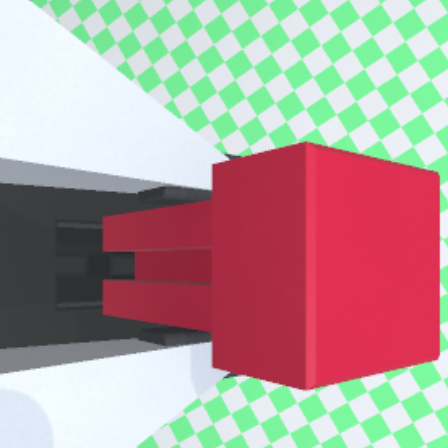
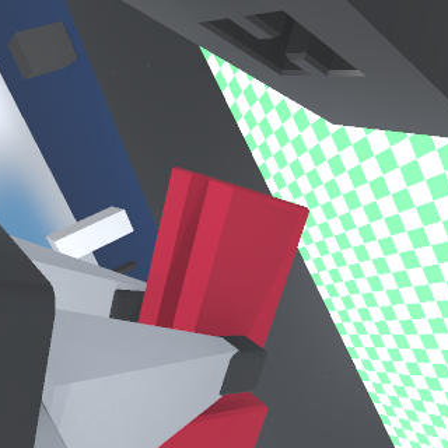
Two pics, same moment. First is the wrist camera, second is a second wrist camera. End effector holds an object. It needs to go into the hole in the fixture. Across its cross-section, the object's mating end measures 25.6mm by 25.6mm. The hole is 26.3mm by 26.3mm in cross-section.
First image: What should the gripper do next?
It's lined up and straight, so guide it straight in.
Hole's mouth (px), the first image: (100, 265)
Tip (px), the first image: (146, 265)
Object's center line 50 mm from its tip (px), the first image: (262, 265)
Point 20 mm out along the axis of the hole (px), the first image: (128, 264)
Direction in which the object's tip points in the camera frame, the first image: [-0.68, 0.00, 0.73]
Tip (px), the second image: (241, 186)
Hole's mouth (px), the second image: (281, 49)
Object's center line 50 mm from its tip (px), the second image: (192, 361)
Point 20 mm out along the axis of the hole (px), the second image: (255, 142)
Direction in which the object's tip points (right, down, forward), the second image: [0.28, -0.90, -0.33]
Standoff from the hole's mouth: 0.0306 m
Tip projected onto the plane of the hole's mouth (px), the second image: (281, 49)
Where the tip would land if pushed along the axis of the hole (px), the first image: (100, 265)
